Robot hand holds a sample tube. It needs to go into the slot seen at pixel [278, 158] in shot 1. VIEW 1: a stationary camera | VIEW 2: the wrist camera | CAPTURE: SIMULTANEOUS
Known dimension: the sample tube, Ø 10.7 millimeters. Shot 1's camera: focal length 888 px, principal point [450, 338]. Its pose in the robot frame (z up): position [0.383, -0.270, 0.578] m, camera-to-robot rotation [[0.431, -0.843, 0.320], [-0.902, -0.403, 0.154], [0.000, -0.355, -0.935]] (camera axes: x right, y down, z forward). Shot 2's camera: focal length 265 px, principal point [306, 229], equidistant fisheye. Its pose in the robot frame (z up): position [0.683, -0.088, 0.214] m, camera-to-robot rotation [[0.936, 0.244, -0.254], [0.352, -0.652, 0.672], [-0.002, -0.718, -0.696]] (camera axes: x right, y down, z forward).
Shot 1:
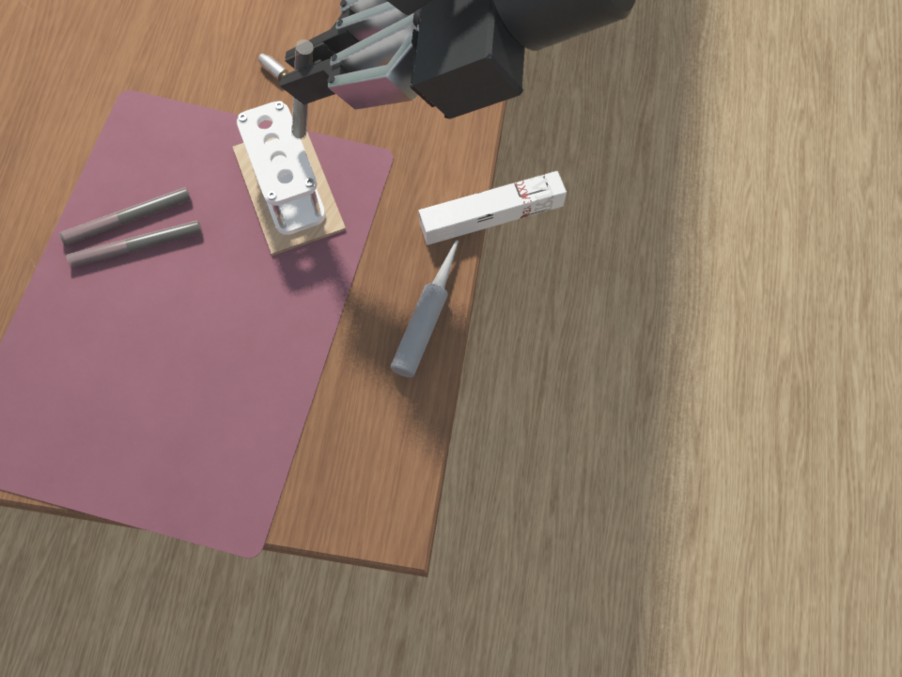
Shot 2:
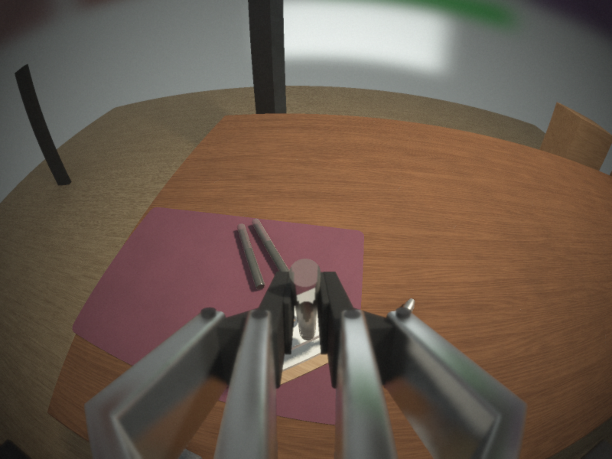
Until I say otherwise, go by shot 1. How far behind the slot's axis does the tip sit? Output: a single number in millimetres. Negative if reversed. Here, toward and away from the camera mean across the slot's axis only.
6.4
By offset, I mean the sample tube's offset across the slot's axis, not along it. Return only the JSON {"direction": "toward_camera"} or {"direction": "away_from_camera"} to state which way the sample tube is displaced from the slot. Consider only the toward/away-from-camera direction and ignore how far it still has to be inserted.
{"direction": "away_from_camera"}
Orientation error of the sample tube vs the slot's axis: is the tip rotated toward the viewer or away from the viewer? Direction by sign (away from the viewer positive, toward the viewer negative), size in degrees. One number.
5
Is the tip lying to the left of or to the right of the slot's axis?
right
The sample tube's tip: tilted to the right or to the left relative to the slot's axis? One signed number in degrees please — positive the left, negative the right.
10
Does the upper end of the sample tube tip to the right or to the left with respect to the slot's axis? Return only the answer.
right
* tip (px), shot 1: [298, 134]
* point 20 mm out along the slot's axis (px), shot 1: [273, 142]
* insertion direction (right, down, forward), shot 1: [0.00, 0.36, 0.93]
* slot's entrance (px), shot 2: [289, 321]
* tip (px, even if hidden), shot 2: [307, 333]
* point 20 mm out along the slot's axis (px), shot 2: [288, 308]
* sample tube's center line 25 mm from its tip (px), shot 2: [307, 324]
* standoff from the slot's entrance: 11.8 mm
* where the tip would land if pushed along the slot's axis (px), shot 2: [307, 339]
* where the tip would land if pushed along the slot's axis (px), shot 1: [301, 143]
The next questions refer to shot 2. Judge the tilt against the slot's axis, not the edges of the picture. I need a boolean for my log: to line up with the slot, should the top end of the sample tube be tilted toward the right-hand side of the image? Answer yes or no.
yes
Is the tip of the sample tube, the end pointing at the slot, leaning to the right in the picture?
Yes
